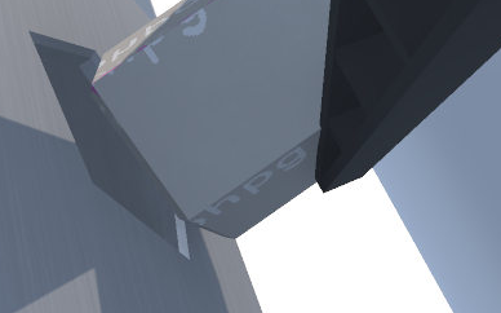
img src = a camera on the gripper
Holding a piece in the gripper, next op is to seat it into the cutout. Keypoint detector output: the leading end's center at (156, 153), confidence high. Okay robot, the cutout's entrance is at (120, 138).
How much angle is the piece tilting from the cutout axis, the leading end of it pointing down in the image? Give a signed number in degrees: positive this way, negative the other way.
4

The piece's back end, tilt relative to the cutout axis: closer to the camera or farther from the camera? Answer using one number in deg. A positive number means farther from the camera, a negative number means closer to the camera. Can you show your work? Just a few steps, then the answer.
If it were straight, the piece would be seen about 75° from end-on
It's seen about 79° from end-on
Its back end leans 79 - 75 = 4° farther from the camera, so its leading end points closer to the camera
Answer: 4

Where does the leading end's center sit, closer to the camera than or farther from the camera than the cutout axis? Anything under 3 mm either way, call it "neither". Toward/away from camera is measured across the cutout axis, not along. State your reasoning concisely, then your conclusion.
Leading end at (156, 153), cutout at (120, 138)
Gap along the axis ≈ 2.4 mm
Pushed straight in, it lands at (142, 160)
Its miss has a component of 7.1 px farther from the camera
Scale that way ≈ 1.89 px/mm
Offset = 7.1 / 1.89 = 3.8 mm
Answer: Farther

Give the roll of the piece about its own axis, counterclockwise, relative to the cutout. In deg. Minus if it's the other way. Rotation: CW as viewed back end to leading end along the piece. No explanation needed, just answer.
22

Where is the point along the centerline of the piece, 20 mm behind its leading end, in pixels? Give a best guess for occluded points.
(264, 78)

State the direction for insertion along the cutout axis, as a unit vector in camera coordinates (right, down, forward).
[-0.87, 0.50, 0.03]

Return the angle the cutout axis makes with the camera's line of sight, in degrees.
74

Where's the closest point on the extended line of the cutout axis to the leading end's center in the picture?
(134, 130)
